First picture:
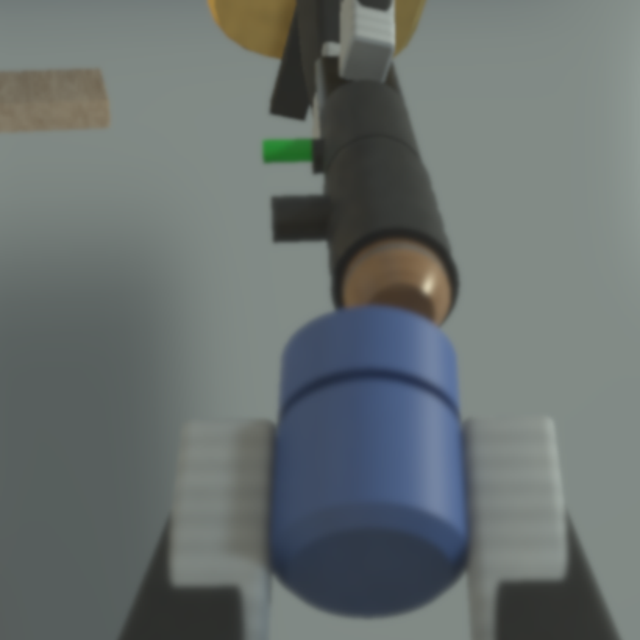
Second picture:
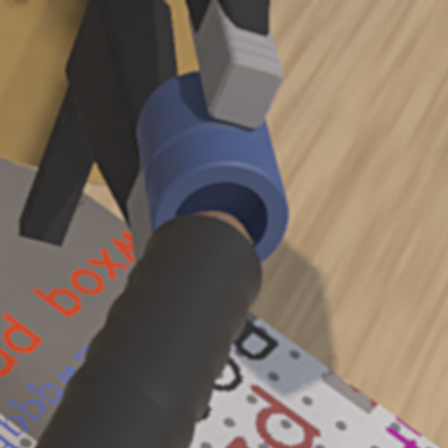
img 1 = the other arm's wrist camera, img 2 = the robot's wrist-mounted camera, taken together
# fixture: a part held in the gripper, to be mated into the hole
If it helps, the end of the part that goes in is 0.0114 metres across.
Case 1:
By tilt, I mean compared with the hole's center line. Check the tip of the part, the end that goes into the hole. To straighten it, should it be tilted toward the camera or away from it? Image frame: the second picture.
Toward the camera
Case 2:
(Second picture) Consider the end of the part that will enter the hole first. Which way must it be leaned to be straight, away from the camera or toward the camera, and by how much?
Toward the camera, 9°
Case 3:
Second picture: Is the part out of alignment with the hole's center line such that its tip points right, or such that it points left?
right
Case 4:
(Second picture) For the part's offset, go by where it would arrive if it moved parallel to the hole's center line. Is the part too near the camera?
Yes
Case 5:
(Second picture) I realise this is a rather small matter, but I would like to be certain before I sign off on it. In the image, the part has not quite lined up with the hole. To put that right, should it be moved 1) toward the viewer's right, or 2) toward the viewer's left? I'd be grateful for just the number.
1
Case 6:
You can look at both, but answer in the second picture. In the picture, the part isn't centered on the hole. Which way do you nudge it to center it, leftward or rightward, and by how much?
Rightward, 0.7 mm
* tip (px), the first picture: (400, 314)
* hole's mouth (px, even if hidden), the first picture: (369, 363)
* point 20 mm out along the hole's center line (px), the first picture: (368, 224)
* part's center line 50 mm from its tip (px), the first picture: (371, 159)
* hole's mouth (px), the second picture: (220, 223)
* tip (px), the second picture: (217, 239)
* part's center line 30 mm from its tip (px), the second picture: (145, 380)
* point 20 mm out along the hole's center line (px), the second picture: (241, 321)
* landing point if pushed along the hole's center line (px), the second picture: (208, 195)
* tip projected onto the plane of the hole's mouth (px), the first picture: (402, 382)
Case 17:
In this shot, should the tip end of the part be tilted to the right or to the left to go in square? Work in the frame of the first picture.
It should be tilted to the left.
